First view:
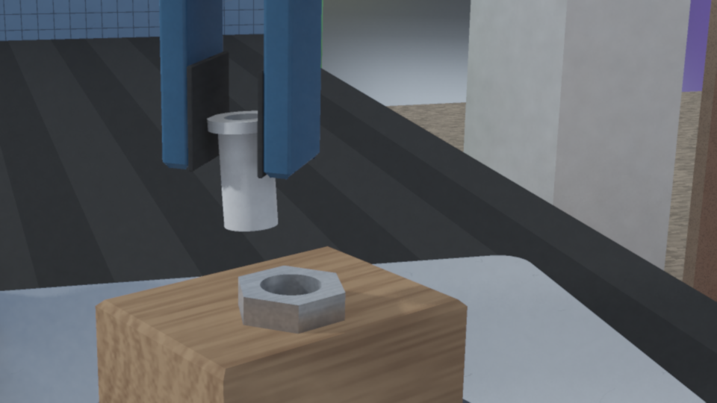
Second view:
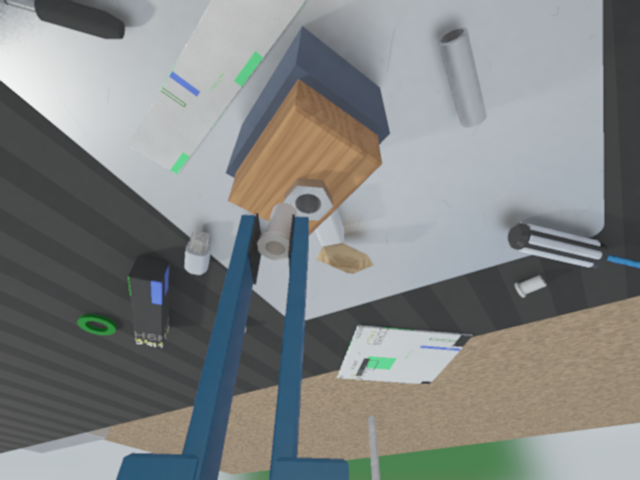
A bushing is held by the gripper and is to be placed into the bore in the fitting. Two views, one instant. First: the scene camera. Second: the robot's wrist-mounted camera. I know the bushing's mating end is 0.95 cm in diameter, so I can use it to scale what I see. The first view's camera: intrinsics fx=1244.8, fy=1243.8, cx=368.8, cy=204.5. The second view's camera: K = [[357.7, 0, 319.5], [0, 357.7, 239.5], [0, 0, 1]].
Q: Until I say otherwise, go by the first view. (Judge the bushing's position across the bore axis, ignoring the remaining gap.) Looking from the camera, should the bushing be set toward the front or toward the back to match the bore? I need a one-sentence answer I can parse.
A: It should be set toward the front.
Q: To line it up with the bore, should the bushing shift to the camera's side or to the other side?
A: the camera's side
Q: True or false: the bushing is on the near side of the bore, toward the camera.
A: False
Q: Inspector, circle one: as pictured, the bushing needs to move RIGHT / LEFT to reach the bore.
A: Right
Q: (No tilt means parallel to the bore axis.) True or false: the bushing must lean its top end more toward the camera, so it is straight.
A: True
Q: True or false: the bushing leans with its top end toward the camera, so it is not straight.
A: False
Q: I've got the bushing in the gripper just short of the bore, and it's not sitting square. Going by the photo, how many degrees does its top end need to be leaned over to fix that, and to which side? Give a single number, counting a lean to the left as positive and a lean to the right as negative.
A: -3.7°
